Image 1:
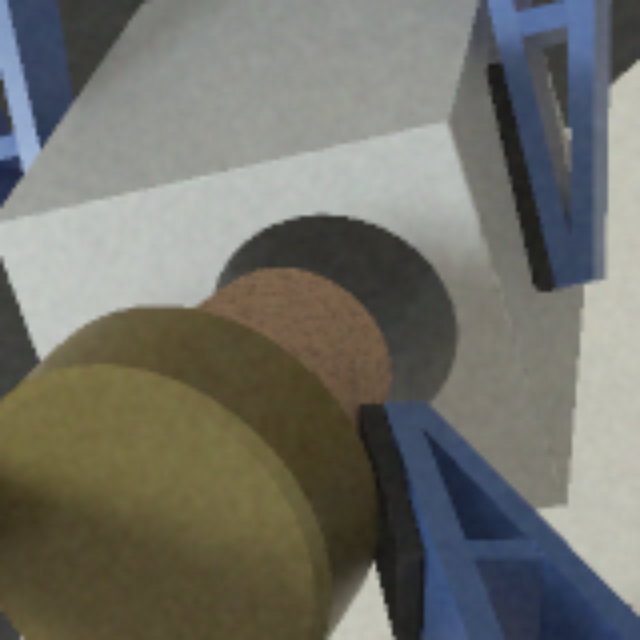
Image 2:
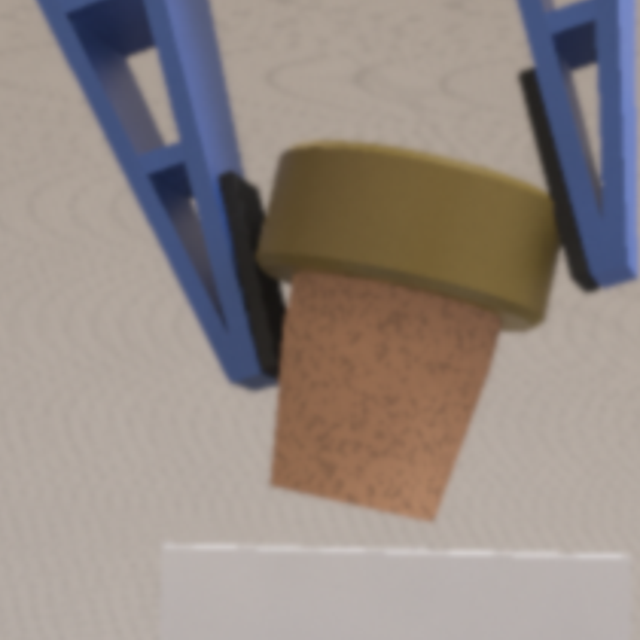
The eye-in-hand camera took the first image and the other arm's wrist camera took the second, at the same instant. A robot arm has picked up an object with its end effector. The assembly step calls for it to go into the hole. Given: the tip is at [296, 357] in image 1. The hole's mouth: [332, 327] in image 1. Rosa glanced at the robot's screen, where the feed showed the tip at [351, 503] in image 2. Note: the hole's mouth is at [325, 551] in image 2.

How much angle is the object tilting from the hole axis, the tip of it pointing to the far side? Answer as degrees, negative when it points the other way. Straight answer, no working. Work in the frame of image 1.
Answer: -3
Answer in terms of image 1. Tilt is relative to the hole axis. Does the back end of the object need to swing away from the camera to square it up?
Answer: No
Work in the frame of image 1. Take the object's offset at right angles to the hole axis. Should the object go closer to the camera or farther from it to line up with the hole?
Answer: Closer
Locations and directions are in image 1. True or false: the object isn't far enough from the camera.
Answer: False
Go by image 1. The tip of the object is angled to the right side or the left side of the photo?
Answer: It is angled to the right side.
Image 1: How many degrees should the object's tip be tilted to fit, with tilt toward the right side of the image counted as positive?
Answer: -11°
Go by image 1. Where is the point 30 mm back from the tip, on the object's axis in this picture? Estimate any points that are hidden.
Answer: [163, 519]
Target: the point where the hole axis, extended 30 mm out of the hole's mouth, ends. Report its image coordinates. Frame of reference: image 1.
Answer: [281, 493]
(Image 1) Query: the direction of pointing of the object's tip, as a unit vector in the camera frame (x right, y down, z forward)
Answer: [0.47, -0.33, 0.82]
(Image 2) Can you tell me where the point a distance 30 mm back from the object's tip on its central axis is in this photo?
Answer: [412, 230]
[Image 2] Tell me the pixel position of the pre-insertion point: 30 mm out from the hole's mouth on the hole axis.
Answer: [332, 274]
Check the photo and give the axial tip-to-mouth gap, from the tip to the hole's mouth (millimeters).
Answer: 5.2 mm
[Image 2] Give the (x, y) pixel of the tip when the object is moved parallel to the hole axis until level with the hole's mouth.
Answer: [350, 552]
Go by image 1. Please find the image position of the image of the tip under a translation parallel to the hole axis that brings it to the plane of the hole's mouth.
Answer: [305, 332]
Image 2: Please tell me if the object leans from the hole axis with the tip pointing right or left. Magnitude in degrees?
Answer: Left, 11°
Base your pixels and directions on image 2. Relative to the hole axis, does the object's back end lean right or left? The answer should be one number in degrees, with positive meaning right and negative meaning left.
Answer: 11
